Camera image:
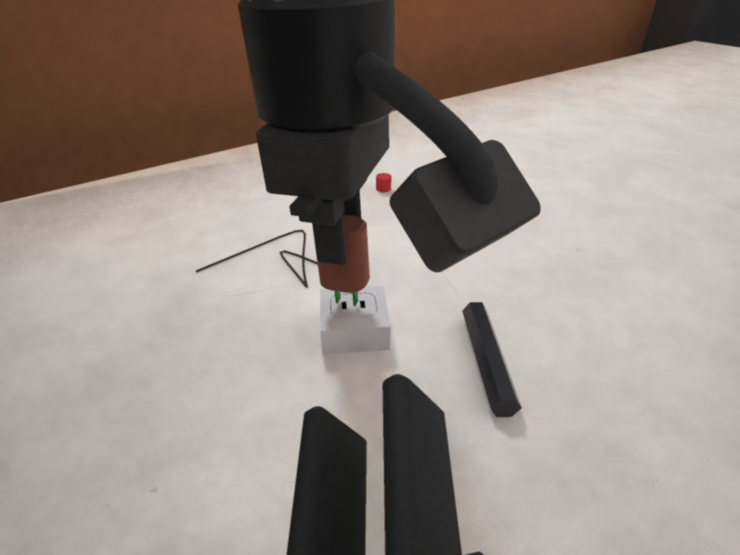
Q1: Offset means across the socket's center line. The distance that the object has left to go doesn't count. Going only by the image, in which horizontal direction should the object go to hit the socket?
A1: Rightward
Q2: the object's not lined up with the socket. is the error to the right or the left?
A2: to the left
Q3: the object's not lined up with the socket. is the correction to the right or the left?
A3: to the right
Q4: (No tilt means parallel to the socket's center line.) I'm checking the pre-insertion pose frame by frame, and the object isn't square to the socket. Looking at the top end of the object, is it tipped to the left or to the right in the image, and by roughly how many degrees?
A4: To the left, about 3°
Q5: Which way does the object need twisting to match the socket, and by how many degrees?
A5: Counterclockwise, 22°
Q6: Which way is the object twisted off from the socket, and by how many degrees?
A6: Clockwise, 22°
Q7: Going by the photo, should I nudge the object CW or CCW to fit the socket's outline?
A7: Nudge it 22° CCW.
